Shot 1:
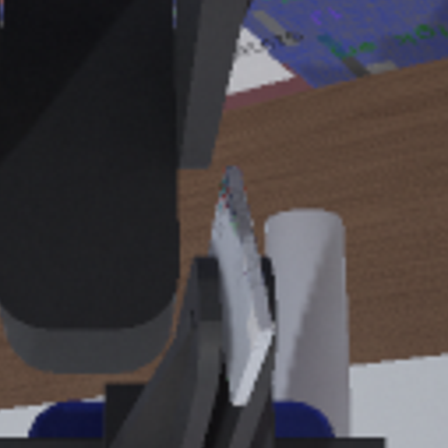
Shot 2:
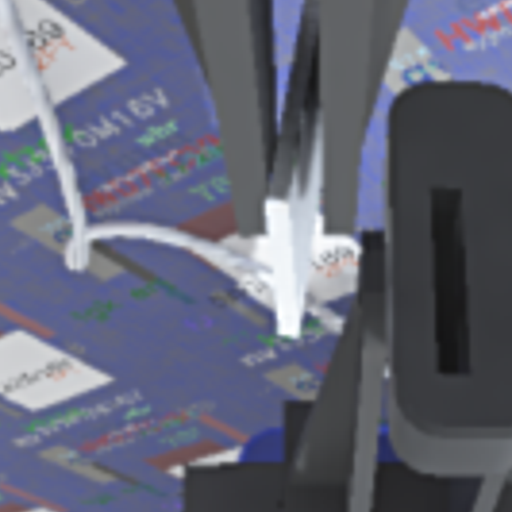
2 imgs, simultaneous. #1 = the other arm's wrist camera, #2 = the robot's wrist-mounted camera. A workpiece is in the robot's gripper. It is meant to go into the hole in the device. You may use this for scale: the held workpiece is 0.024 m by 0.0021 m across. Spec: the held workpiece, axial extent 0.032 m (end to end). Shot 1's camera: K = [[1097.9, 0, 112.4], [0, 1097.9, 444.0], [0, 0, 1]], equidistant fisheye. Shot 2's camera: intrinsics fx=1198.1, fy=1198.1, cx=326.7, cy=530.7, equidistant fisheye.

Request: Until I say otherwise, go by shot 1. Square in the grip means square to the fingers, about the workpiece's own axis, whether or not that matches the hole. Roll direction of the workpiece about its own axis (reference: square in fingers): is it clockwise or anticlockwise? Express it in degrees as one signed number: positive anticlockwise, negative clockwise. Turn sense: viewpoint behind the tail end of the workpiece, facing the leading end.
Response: -8.1
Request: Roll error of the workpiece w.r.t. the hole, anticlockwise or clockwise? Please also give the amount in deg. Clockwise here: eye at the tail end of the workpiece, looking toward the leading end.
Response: Clockwise, 8.1 degrees
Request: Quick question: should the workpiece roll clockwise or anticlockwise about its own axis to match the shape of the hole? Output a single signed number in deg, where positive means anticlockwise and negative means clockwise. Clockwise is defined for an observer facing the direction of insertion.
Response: +8.1
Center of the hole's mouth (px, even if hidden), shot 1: (109, 211)
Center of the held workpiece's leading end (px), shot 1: (248, 245)
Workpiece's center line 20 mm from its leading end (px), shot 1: (233, 303)
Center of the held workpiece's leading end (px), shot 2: (304, 242)
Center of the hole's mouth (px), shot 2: (450, 277)
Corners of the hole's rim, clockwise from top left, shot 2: (429, 187), (461, 187), (470, 374), (437, 374)
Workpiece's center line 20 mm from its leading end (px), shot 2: (300, 155)
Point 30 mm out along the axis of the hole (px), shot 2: (477, 149)
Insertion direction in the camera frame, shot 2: [0.00, 0.24, 0.97]
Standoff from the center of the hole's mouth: 9.6 mm
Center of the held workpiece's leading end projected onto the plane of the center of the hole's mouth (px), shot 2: (306, 278)
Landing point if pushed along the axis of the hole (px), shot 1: (257, 213)
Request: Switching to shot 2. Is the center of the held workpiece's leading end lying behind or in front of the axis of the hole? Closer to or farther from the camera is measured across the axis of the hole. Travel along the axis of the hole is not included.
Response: In front
